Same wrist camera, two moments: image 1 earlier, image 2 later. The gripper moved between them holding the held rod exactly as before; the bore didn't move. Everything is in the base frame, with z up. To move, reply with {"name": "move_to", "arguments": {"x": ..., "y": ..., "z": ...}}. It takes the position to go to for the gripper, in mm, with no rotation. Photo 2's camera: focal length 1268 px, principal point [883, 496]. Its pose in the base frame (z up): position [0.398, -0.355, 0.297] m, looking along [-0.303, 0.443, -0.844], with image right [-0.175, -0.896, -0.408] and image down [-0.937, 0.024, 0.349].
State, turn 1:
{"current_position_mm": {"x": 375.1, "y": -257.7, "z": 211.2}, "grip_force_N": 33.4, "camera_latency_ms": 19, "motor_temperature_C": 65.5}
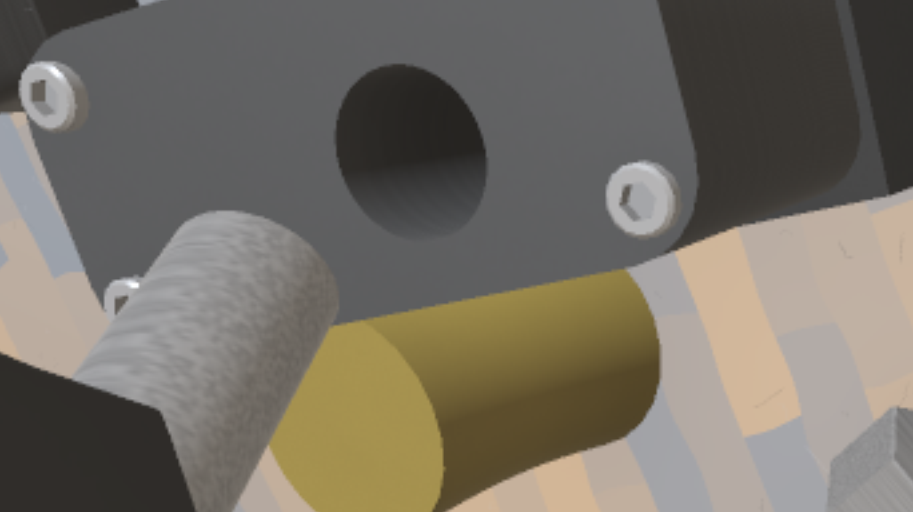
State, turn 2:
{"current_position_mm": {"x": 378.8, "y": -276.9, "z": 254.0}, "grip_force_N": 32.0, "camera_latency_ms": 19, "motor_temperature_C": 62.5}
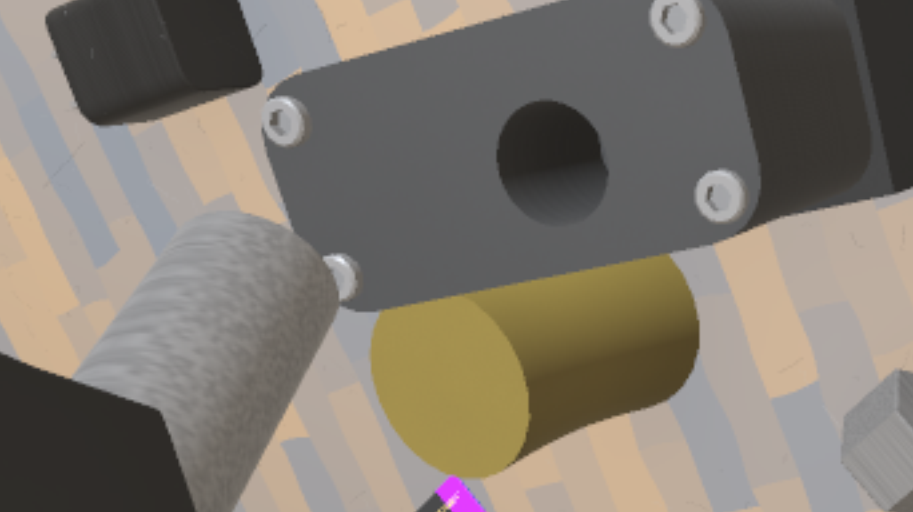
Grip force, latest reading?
32.0 N

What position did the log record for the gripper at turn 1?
{"x": 375.1, "y": -257.7, "z": 211.2}

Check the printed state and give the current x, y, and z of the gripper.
{"x": 378.8, "y": -276.9, "z": 254.0}
